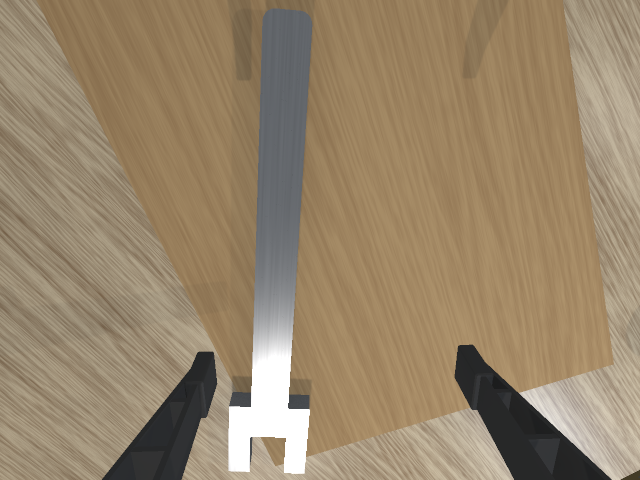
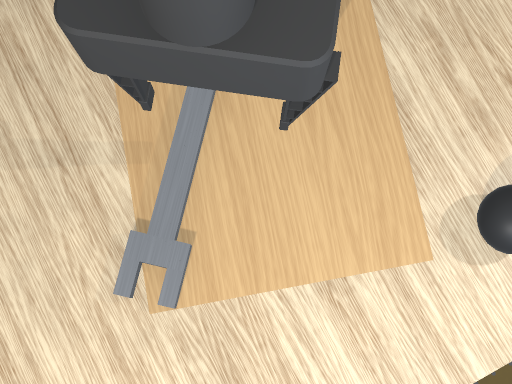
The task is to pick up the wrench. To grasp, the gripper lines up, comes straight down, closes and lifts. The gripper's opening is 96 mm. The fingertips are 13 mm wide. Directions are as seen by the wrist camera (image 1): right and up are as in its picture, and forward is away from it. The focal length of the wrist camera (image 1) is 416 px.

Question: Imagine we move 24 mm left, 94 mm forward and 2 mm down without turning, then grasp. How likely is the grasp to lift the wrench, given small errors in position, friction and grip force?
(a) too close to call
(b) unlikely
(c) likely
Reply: c
